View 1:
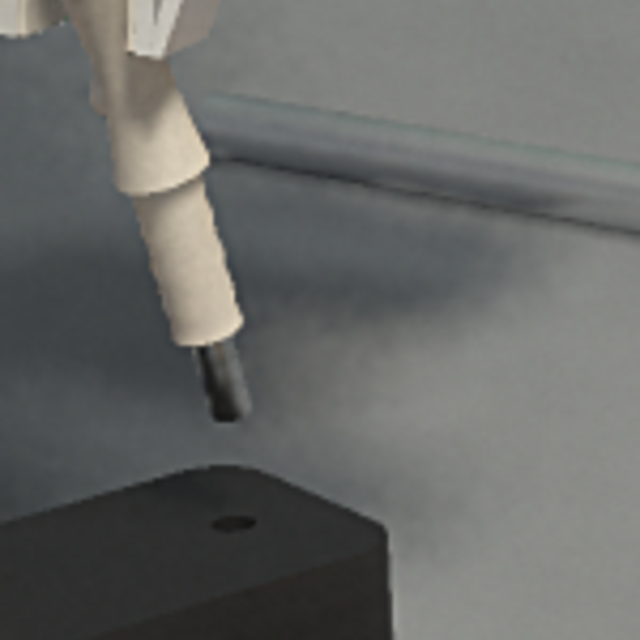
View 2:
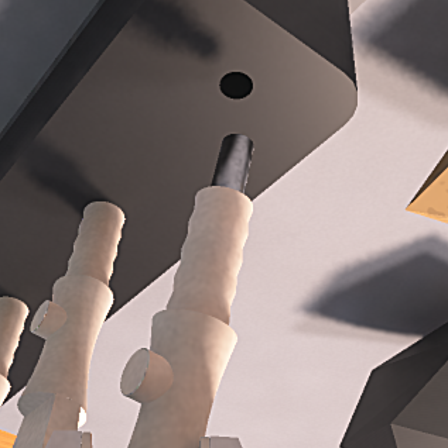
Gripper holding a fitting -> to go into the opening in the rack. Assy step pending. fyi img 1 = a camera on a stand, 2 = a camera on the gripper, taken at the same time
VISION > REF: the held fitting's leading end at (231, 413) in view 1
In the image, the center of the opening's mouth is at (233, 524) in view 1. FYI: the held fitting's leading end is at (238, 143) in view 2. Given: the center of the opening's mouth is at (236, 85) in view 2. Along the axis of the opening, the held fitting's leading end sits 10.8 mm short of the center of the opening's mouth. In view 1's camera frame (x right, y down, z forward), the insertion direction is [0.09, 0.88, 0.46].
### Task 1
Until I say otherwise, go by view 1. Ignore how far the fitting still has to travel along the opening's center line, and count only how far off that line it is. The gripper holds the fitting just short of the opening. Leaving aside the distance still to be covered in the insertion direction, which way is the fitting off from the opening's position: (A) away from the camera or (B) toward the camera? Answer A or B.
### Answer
B

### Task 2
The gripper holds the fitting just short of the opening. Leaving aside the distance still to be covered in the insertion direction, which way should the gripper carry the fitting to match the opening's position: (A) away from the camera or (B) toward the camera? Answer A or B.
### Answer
A

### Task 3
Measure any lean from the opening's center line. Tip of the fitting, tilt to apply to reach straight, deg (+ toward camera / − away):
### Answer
8°

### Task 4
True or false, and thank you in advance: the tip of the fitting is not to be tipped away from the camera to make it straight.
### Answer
True

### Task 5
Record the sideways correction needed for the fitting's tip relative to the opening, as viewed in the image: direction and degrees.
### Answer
Left, 11°
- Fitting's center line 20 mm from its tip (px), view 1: (173, 212)
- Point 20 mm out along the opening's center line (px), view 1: (217, 312)
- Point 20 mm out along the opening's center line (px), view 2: (225, 193)
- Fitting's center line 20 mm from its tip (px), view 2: (202, 294)
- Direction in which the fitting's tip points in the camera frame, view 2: [0.26, -0.79, 0.56]
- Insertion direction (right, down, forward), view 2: [0.15, -0.66, 0.73]
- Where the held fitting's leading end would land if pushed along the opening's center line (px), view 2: (243, 89)
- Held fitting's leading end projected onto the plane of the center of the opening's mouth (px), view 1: (240, 526)
